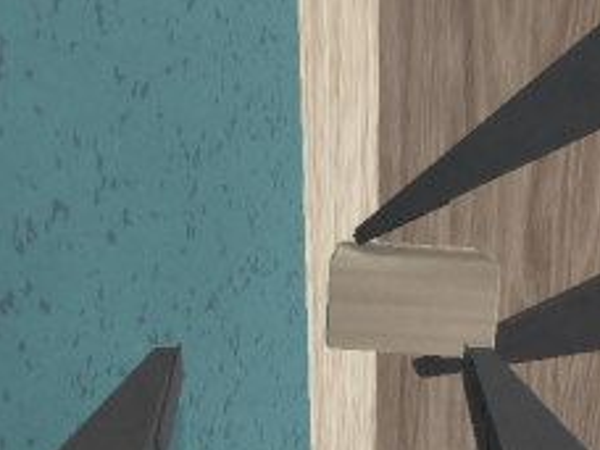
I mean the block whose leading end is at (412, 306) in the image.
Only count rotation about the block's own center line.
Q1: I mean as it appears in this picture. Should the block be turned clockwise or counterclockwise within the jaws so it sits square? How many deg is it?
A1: counterclockwise, 29°
